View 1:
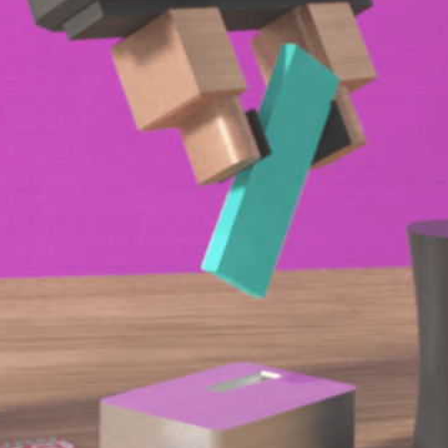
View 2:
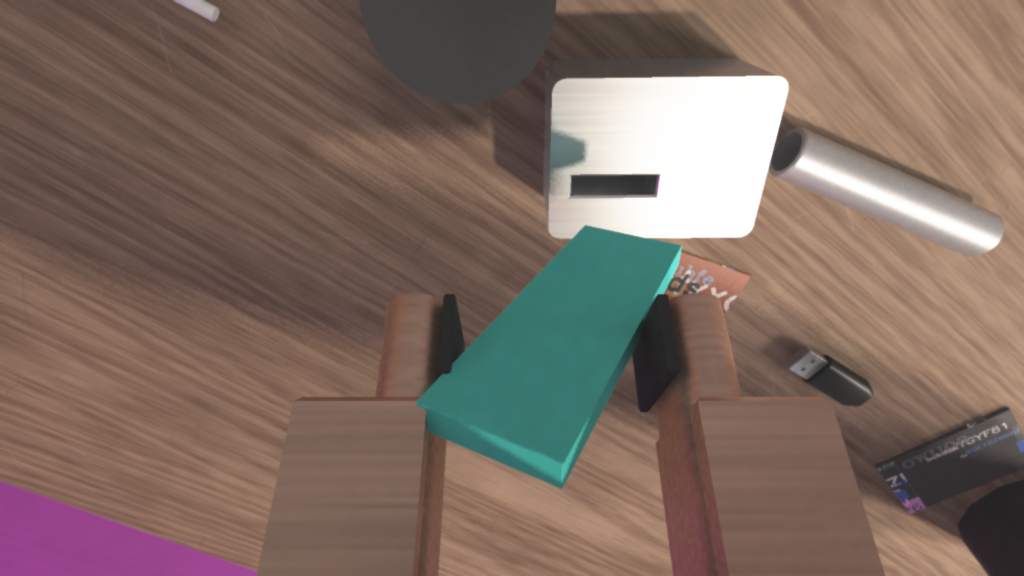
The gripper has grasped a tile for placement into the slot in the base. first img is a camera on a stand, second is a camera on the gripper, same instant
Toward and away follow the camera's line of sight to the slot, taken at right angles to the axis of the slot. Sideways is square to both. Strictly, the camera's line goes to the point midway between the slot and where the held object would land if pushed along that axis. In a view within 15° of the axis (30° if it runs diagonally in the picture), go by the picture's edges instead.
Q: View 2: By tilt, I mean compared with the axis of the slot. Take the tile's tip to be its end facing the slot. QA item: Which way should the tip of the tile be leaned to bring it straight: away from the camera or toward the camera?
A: The tip should be leaned 14° toward the camera.

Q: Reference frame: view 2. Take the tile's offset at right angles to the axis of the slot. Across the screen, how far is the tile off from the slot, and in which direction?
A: 2 mm to the left

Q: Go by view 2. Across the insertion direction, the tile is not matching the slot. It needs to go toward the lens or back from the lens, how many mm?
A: Toward the lens, 4 mm.

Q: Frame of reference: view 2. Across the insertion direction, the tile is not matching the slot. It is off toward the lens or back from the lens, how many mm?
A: Back from the lens, 4 mm.

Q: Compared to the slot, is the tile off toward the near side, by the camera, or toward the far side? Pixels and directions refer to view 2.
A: Toward the far side, 4 mm.

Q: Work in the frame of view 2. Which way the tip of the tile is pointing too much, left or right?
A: It points too much to the right.

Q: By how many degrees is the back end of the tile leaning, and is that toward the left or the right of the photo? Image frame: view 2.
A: 24°, toward the left.
